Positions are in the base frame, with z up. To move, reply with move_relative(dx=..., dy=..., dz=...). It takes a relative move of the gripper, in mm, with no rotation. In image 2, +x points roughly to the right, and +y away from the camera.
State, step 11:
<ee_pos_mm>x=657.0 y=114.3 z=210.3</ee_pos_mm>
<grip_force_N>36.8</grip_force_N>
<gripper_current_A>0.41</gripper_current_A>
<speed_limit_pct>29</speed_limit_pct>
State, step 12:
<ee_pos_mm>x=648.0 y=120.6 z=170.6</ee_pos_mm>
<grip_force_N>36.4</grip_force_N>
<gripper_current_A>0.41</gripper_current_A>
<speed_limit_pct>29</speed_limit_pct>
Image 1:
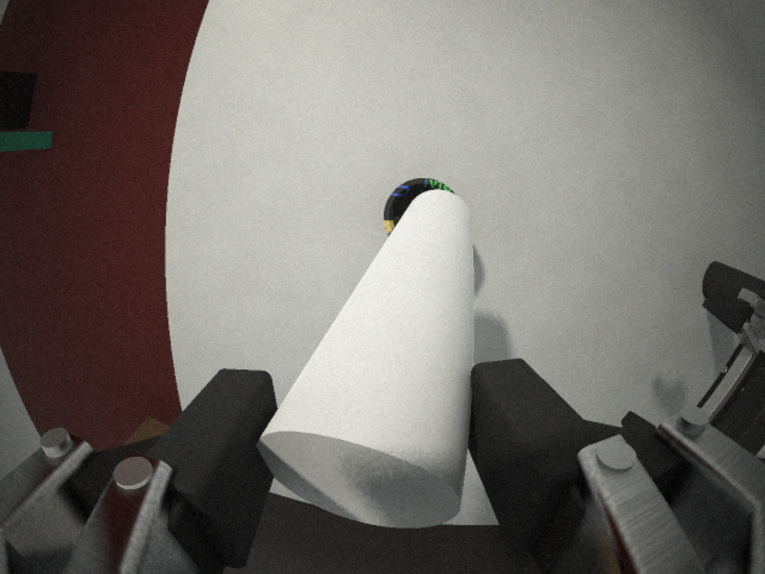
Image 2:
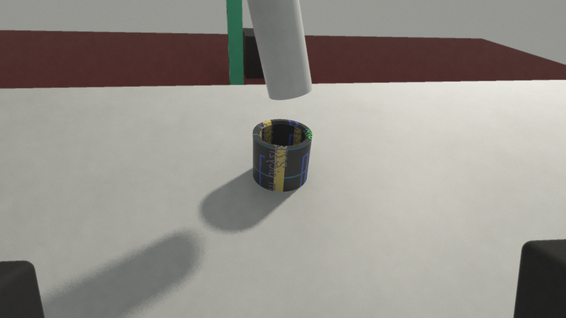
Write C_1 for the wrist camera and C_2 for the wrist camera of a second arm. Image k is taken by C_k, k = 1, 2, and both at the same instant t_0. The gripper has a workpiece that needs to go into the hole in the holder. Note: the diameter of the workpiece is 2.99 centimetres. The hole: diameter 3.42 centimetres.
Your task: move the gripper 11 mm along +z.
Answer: move_relative(dx=0.0, dy=0.0, dz=11.0)
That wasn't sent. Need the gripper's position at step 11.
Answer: x=657.0 y=114.3 z=210.3
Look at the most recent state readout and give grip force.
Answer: 36.4 N
